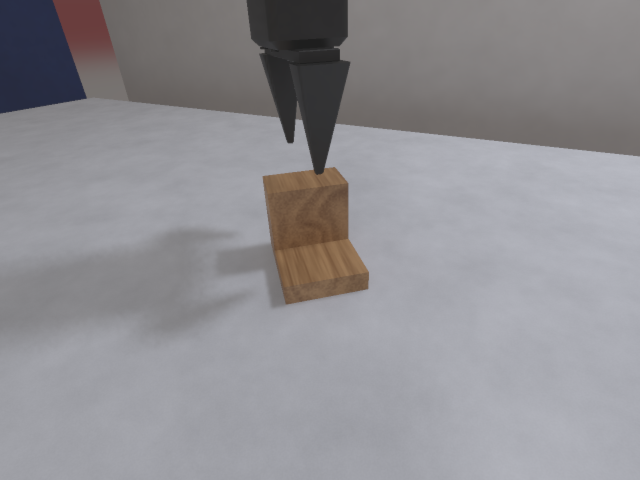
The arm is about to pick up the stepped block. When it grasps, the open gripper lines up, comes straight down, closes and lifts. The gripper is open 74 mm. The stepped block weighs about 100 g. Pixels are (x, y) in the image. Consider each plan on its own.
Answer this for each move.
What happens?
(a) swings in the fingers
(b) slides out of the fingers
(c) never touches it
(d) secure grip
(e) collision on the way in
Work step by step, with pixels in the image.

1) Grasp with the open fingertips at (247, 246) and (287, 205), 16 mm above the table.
Way in: clear.
The fingers overlap it by 43 mm from their tips.
They meet a corner or a slope.
That's too steep for friction to hold.
Answer: b

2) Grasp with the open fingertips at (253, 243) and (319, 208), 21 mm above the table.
Way in: clear.
The fingers overlap it by 40 mm from their tips.
They meet a corner or a slope.
That's too steep for friction to hold.
Answer: b

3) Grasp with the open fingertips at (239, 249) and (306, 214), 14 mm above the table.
Way in: clear.
The fingers overlap it by 47 mm from their tips.
They meet a corner or a slope.
That's too steep for friction to hold.
Answer: b
